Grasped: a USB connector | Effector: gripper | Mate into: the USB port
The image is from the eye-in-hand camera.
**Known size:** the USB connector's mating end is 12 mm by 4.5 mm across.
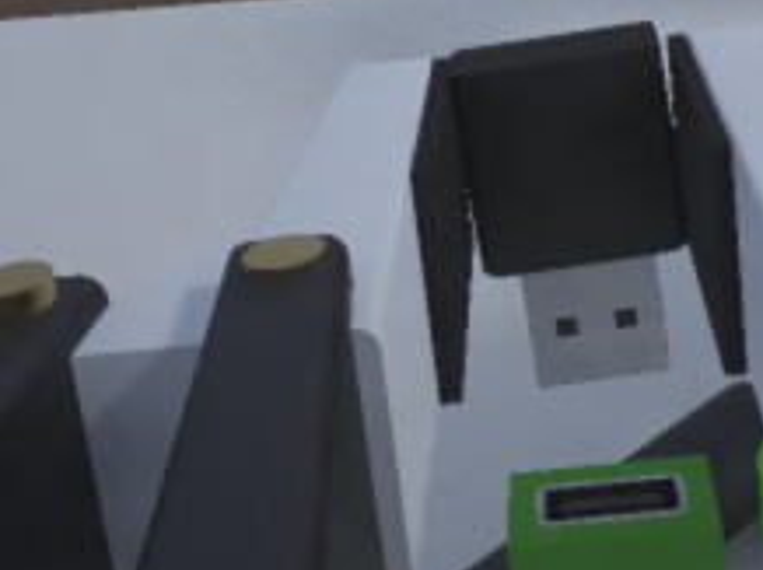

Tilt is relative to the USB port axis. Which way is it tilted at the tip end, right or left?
right
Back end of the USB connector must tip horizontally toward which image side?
Right
